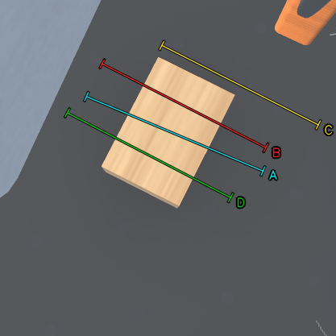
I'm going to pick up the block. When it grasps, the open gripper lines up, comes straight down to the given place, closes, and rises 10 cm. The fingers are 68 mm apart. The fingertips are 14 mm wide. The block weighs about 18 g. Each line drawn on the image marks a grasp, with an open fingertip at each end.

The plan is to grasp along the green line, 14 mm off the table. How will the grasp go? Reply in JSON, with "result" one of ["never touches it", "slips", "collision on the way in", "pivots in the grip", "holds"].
{"result": "holds"}
